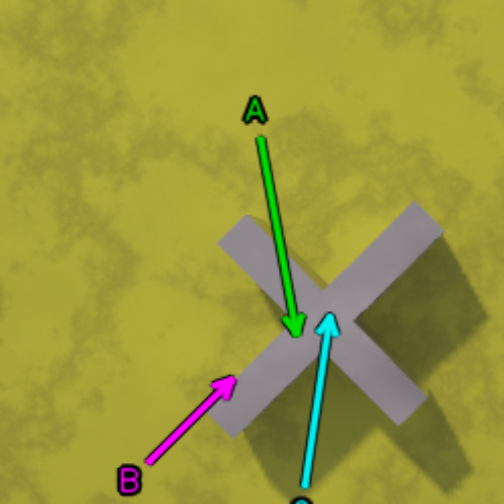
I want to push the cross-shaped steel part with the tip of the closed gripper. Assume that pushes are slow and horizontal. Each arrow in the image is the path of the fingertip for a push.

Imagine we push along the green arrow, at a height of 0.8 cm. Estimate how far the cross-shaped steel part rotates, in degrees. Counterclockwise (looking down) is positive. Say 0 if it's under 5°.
40
